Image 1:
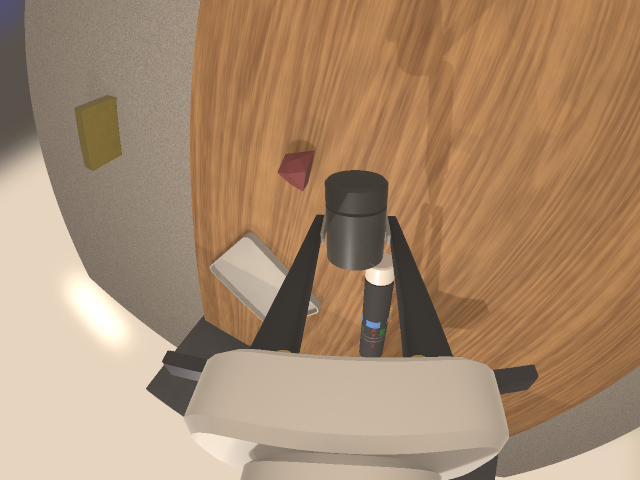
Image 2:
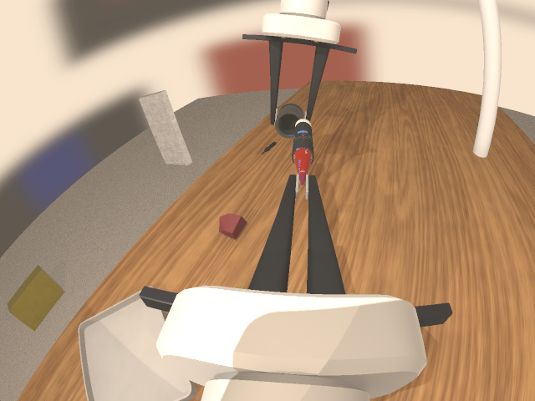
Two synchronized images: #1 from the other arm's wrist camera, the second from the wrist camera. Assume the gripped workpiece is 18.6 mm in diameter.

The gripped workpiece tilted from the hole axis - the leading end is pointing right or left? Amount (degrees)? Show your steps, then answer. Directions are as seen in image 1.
Leading end at (381, 259)
50 mm back along its center line: (375, 318)
If it were straight, that would be at (375, 318)
The difference has a component of 0.0 px left
At about 1.42 px/mm, that's 0.0 / 1.42 = 0.0 mm
Its rear end leans asin(0.0 / 50) = 0° that way
Final answer: 0°

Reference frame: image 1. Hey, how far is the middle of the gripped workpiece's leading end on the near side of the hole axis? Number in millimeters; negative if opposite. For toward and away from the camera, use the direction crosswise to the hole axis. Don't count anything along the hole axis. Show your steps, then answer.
Image 1: leading end at (381, 259), hole at (355, 253)
Image 2: leading end at (303, 126), hole at (289, 125)
Let g be the gap along the axis, d the offset away from image 1's camera, and s the offset to the right in image 1
s ≈ 16.1 mm
In image 1 it looks 3.2 mm out along the axis: 0.83 g - 0.55 d + 0.03 s = 3.2
In image 2 it looks -1.7 mm out along the axis: 0.29 g + 0.95 d - 0.11 s = -1.7
Solving: g = 2.8 mm, d = -0.8 mm
Final answer: 0.8

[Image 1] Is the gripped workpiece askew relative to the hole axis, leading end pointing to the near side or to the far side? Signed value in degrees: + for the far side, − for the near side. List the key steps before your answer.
Leading end at (381, 259)
50 mm back along its center line: (375, 318)
If it were straight, that would be at (375, 318)
The difference has a component of 0.0 px to the far side
At about 1.01 px/mm, that's 0.0 / 1.01 = 0.0 mm
Its rear end leans asin(0.0 / 50) = 0° that way
Final answer: 0
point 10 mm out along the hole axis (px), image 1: (354, 267)
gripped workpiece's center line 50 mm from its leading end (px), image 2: (303, 141)
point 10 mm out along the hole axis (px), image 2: (288, 127)
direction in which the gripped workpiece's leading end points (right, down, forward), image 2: [0.14, -0.56, 0.82]
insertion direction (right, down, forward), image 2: [0.14, -0.56, 0.82]
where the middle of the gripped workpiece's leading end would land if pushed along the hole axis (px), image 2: (303, 125)
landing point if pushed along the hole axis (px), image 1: (381, 256)
